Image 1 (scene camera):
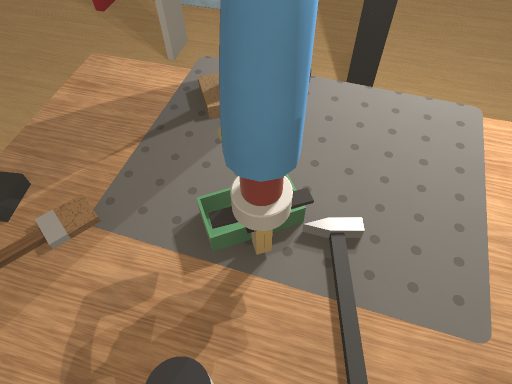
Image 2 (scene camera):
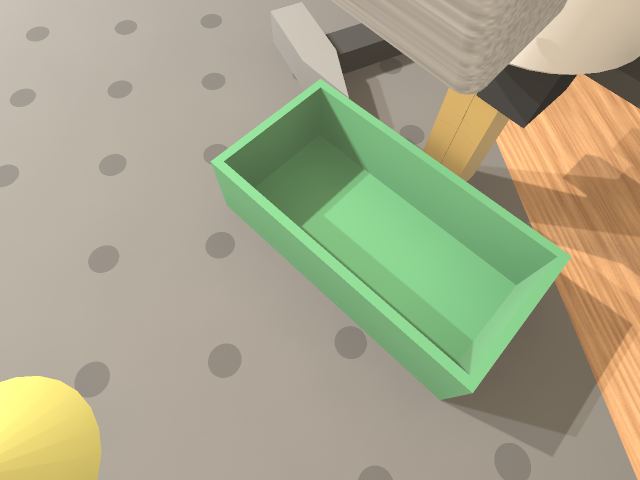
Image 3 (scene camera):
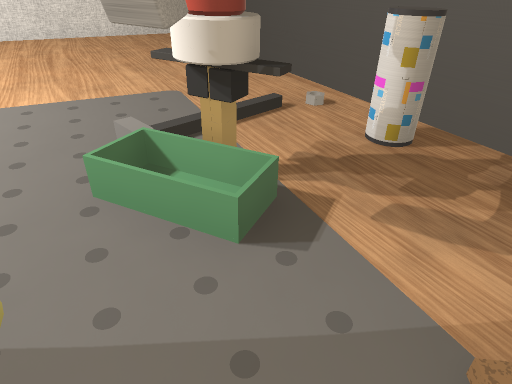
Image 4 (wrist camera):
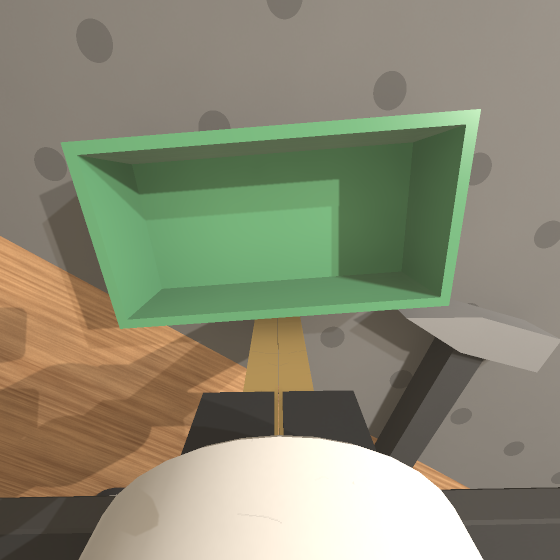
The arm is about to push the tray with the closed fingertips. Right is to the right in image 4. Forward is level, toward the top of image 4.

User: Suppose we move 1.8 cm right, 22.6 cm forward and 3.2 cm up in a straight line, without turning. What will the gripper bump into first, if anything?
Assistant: The tray
